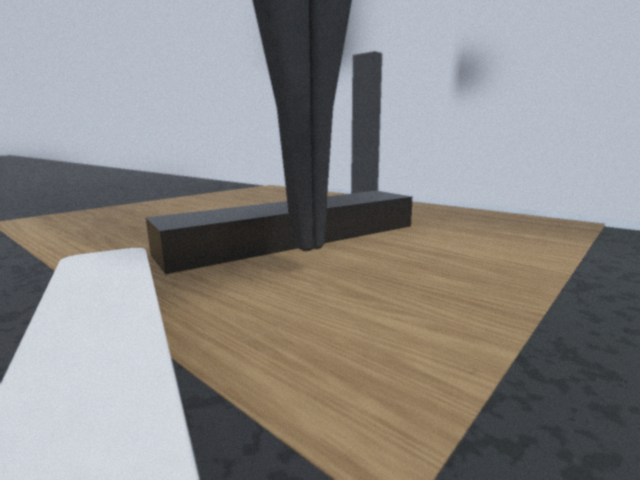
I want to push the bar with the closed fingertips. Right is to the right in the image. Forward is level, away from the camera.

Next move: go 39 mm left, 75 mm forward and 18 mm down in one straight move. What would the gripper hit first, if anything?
The bar
